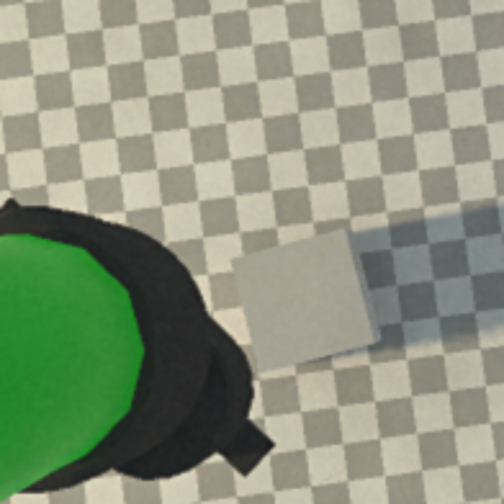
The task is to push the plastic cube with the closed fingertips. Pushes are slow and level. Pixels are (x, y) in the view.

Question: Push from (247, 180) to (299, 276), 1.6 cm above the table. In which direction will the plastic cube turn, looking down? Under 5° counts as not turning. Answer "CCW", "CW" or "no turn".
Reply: no turn

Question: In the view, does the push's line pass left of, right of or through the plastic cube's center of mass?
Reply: Through it

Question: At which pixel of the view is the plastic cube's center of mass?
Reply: (308, 300)

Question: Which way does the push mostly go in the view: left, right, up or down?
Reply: down
